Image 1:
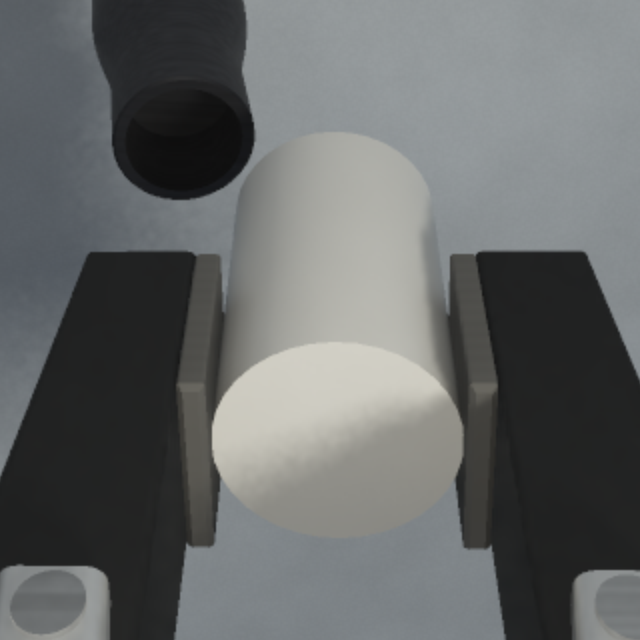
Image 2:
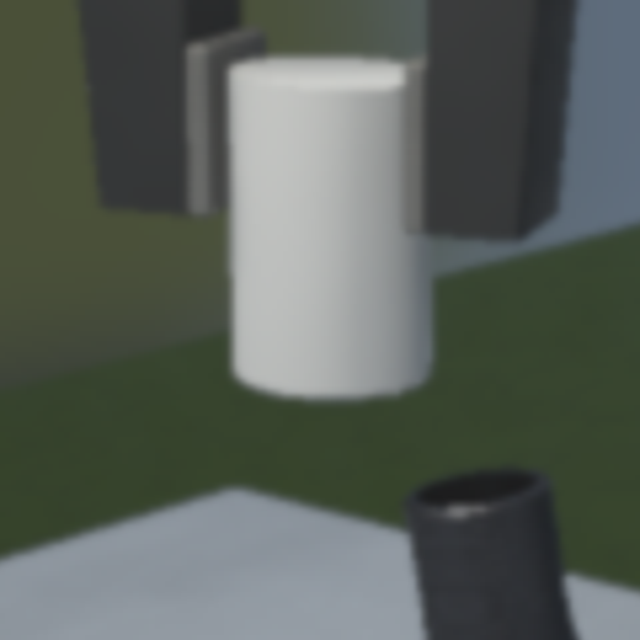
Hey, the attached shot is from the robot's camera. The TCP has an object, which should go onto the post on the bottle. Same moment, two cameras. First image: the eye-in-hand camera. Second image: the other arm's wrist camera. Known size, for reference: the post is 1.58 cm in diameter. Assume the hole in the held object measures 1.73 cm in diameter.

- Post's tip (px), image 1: [184, 140]
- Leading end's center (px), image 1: [334, 215]
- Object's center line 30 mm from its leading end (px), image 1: [337, 429]
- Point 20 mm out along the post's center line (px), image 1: [197, 248]
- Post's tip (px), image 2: [476, 488]
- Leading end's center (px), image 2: [333, 372]
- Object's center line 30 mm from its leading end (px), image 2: [331, 88]
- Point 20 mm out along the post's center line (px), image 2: [447, 303]
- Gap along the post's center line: 13 mm
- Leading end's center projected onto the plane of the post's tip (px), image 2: [354, 489]
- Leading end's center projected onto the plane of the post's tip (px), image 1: [314, 149]

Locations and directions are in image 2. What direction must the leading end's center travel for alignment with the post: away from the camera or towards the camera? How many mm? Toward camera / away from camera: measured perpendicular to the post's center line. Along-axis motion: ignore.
Towards, 7 mm

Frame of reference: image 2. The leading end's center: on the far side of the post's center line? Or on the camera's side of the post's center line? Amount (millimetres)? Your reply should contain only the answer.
Far side, 7 mm

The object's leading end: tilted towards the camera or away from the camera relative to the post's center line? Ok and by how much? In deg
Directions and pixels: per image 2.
Away, 3°

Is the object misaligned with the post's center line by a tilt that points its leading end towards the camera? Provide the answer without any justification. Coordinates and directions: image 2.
No

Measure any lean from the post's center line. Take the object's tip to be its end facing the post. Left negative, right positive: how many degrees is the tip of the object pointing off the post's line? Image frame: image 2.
-9°

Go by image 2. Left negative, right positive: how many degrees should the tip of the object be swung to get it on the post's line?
9°
